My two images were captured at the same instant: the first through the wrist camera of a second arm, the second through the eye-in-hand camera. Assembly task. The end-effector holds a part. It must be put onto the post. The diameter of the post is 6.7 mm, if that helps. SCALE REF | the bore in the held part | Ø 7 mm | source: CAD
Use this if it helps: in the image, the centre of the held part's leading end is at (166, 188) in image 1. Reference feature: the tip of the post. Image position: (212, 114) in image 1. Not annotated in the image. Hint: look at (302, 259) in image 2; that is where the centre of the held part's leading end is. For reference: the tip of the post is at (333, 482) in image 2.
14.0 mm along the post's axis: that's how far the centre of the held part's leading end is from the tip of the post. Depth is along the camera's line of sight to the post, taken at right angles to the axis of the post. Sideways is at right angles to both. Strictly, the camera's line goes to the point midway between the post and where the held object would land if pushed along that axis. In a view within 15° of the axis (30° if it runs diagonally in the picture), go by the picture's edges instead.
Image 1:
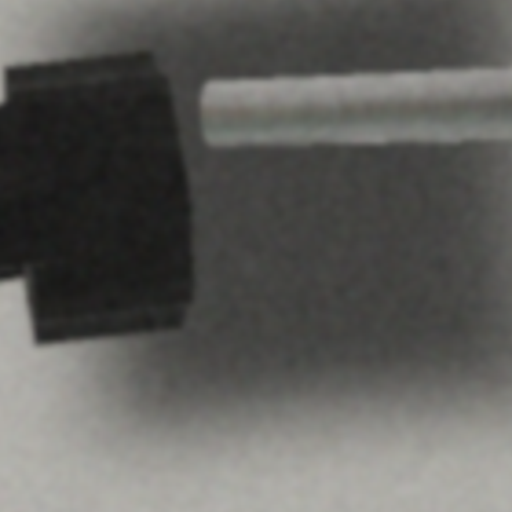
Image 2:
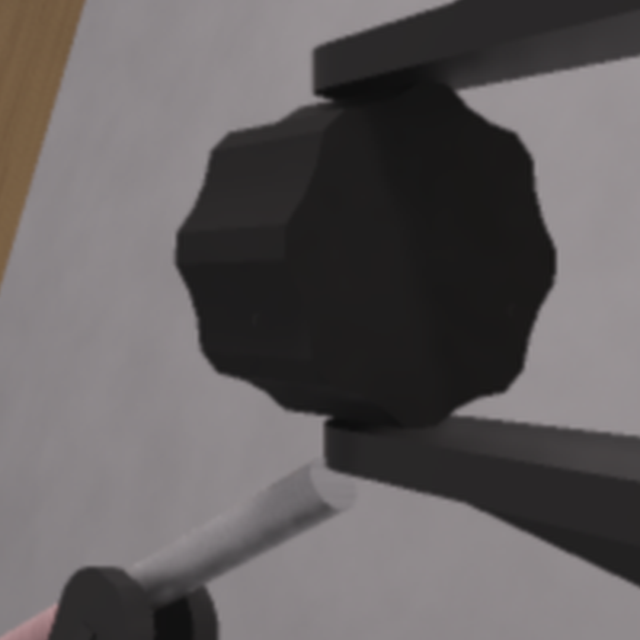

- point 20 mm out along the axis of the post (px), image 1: (43, 120)
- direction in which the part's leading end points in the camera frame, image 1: [0.99, -0.11, 0.09]
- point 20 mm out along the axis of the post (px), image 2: (467, 408)
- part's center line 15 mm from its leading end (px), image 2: (401, 256)
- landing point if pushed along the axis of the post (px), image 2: (226, 319)
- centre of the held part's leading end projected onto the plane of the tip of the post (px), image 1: (275, 187)

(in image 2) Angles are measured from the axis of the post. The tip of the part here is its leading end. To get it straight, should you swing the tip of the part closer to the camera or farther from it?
closer

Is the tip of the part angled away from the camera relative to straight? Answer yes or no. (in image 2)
yes

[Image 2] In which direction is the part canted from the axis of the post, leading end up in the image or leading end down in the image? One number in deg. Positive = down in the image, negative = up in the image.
-24.8

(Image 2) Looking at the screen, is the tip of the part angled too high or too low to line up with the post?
Too high

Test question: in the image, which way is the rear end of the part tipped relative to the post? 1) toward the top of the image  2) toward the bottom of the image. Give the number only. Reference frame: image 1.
2

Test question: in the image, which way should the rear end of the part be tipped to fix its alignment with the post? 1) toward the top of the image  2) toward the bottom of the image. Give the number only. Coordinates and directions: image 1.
1
